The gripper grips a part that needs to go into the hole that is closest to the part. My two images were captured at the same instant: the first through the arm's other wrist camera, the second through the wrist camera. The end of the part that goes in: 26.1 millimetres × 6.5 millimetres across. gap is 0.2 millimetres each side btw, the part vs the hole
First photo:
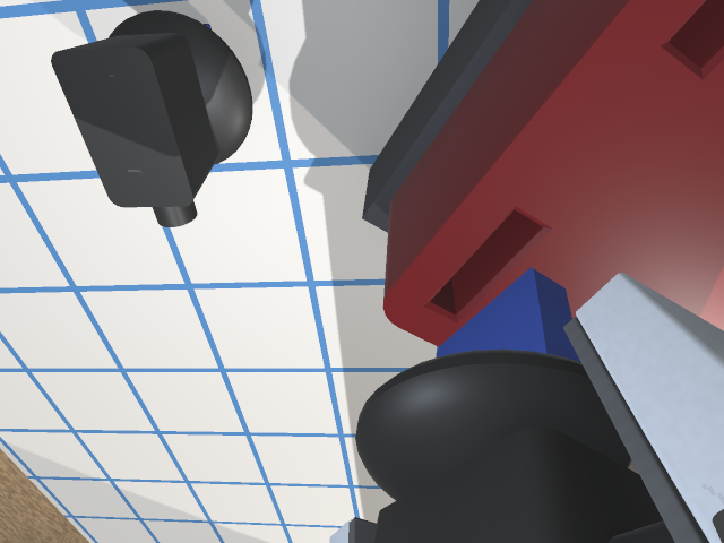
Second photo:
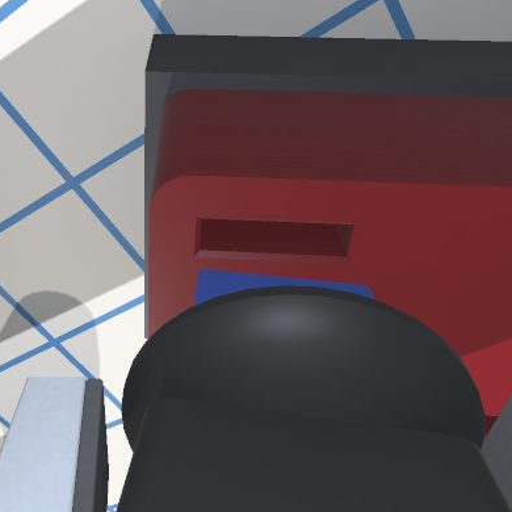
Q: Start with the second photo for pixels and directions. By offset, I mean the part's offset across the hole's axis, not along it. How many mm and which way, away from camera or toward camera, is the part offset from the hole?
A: 1.0 mm away from the camera.
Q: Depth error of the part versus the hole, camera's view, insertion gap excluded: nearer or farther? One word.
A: farther
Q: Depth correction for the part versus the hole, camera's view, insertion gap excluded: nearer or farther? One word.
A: nearer
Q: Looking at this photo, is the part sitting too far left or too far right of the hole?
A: It's sitting too far left.
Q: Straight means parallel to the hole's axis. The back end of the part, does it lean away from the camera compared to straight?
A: No
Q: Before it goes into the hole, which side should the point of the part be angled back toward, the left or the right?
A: It should be angled back toward the left.
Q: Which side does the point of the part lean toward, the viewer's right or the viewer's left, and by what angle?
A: The viewer's right, 4°
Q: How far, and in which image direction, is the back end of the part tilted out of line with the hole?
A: 4° to the left
